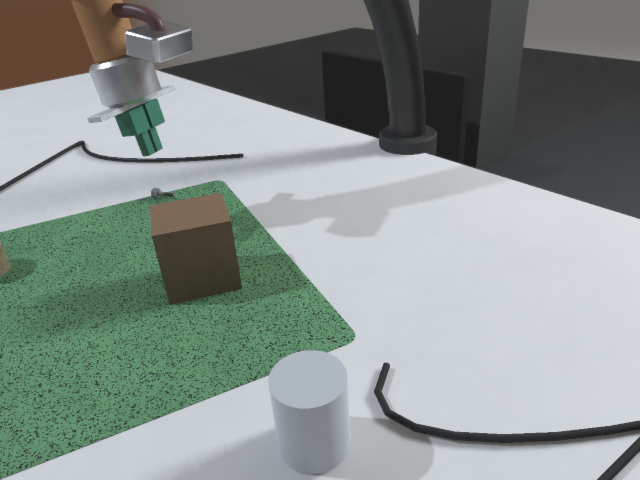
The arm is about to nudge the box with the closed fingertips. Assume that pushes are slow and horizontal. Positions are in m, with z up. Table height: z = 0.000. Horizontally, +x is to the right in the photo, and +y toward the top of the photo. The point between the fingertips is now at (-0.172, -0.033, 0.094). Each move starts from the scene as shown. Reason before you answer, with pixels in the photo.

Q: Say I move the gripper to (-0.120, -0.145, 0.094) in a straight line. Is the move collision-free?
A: Path of the gripper's tip: (153, 152) to (175, 191)
Height above the table: 0.094 m to 0.094 m
Nothing is in the way.
Answer: Yes

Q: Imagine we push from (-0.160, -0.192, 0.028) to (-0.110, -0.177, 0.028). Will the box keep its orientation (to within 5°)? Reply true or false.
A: Center of mass: (196, 247)
Path: (136, 278) to (191, 266)
Looking along the push, its line passes 0.017 m right of the center of mass.
Pushing on the right turns it counterclockwise.
Answer: false

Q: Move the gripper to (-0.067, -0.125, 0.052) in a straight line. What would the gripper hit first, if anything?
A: Path of the gripper's tip: (153, 152) to (238, 217)
Height above the table: 0.094 m to 0.052 m
After 0.117 m, a finger hits the box at (216, 207).
Answer: The box
